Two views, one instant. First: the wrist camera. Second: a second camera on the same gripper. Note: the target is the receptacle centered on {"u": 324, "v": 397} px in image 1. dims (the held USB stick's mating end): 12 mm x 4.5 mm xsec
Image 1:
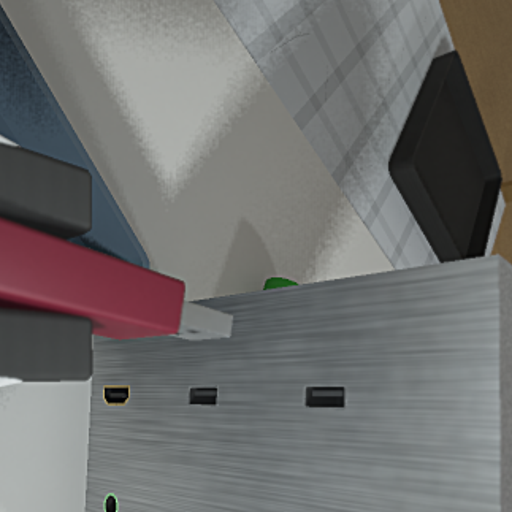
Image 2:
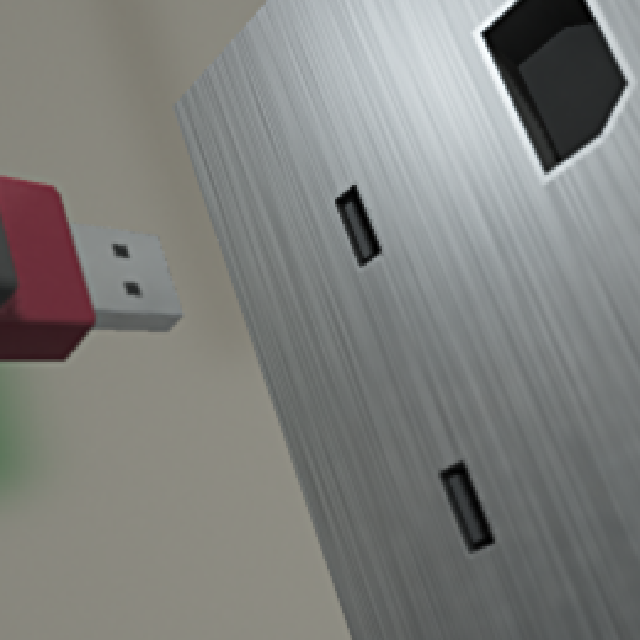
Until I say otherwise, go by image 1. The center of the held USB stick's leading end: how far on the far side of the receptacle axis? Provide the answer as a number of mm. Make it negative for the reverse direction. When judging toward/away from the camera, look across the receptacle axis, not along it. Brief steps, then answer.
Image 1: tip at [212, 328], receptacle at [324, 397]
Image 2: tip at [164, 284], receptacle at [357, 225]
Let g be the gap along the axis, d the offset away from image 1's camera, and s the offset downward in image 1
s ≈ -13.4 mm
In image 1 it looks 22.1 mm out along the axis: 0.66 g + 0.75 d + 0.07 s = 22.1
In image 2 it looks 21.5 mm out along the axis: 0.69 g - 0.48 d - 0.54 s = 21.5
Solving: g = 26.1 mm, d = 7.8 mm
Final answer: 7.8
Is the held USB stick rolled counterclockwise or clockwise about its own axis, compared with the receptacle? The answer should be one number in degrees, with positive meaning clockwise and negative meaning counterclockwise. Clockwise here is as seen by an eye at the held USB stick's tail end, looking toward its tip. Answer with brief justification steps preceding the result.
Across its tip, its midline runs from [211, 339] to [214, 317]
Matched to the receptacle, that would run from [211, 339] to [214, 317]
So it's rolled about 0°
Final answer: 0
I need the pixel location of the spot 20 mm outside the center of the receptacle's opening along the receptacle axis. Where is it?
[258, 397]
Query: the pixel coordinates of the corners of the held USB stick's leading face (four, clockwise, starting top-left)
[195, 319], [234, 315], [231, 337], [192, 340]
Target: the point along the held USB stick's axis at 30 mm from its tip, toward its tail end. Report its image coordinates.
[28, 279]
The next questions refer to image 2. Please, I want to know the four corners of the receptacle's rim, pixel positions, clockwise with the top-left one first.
[334, 200], [355, 182], [382, 252], [360, 269]
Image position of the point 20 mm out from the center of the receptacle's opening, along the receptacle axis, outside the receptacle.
[253, 191]
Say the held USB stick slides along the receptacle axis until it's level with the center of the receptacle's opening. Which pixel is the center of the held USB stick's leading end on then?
[311, 308]
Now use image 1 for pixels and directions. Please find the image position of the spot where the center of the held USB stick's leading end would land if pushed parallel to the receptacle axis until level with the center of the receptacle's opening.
[305, 341]
